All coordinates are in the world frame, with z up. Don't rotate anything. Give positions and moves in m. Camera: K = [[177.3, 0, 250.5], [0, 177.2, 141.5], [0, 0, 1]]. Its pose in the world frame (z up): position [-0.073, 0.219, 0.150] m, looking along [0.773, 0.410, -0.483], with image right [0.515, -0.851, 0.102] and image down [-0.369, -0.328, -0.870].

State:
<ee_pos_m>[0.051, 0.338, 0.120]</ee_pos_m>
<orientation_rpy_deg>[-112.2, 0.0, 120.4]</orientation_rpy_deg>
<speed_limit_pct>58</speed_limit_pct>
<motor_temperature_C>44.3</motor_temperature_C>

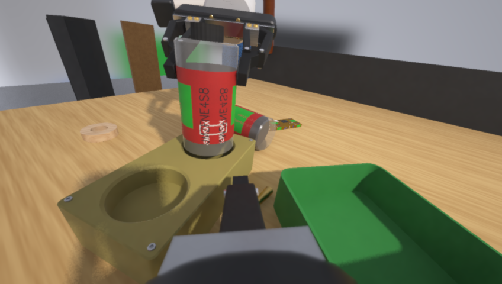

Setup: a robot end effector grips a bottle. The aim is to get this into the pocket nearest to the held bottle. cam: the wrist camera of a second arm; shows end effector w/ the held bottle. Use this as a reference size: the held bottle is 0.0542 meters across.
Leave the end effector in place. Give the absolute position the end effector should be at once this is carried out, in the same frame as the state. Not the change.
[0.051, 0.338, 0.120]

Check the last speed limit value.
58%
